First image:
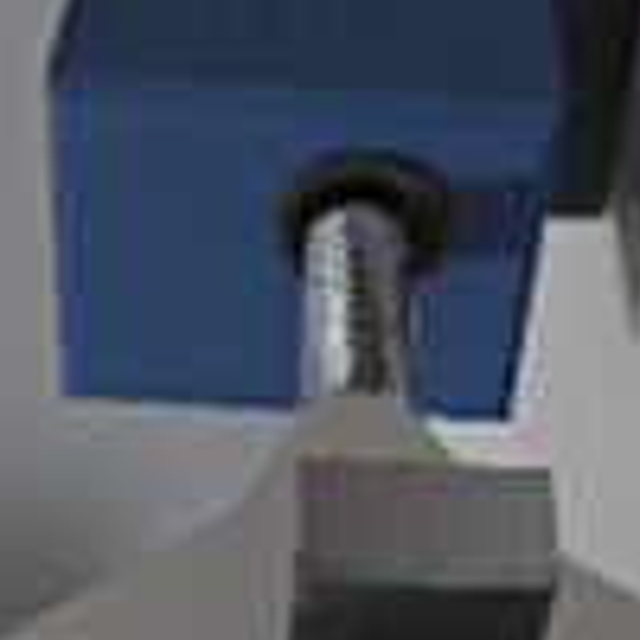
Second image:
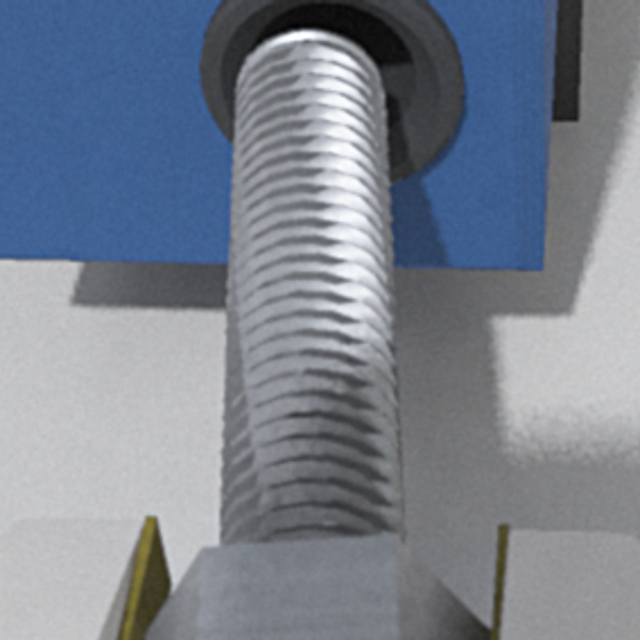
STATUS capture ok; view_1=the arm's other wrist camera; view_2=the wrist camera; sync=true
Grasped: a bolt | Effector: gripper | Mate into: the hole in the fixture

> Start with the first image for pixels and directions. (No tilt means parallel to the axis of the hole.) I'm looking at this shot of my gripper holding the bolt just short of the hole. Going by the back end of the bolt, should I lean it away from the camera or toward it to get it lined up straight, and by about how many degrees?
Away from the camera, 7°

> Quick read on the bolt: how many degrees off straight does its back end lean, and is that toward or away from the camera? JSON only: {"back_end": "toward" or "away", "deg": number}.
{"back_end": "toward", "deg": 7}

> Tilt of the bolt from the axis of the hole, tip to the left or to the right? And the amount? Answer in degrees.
0 degrees

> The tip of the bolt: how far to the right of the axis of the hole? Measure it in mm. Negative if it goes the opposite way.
0

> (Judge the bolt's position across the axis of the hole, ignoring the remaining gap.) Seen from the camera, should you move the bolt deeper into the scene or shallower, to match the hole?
Shallower

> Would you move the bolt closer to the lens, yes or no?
Yes

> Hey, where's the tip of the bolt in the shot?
x=357, y=246

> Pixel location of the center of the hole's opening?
x=362, y=232

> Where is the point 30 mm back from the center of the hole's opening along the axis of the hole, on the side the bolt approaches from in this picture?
x=361, y=457

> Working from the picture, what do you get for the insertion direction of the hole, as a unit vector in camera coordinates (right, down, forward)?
[-0.03, -0.61, 0.79]

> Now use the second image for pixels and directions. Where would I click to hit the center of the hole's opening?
x=330, y=90

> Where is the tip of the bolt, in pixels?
x=310, y=90

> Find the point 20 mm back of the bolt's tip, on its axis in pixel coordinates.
x=311, y=287

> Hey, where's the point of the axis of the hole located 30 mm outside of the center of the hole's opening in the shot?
x=272, y=403

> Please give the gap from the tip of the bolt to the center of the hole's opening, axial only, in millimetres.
1

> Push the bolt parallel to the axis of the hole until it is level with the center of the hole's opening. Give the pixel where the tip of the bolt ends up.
x=311, y=84

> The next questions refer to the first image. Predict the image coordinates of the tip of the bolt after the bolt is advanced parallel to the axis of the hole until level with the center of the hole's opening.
x=357, y=242

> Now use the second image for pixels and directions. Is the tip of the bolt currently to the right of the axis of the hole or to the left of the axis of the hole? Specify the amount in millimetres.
1 mm left

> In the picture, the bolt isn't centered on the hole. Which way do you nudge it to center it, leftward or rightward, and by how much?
Rightward, 1 mm
